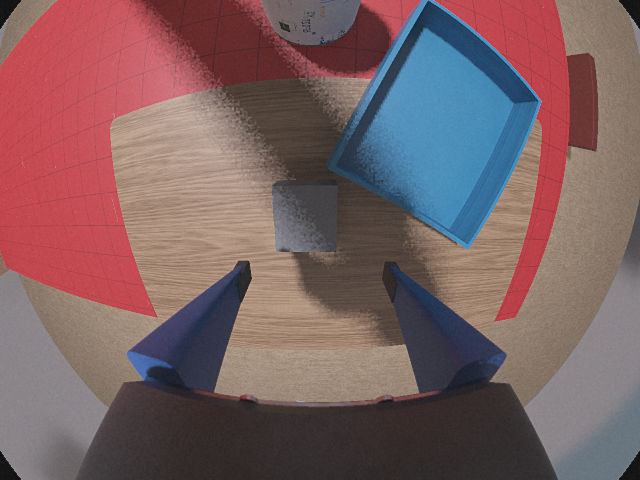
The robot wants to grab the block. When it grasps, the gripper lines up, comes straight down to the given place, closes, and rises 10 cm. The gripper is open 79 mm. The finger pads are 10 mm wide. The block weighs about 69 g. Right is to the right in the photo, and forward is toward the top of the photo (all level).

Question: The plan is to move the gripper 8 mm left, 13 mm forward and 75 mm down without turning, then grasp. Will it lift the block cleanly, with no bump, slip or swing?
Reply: Yes
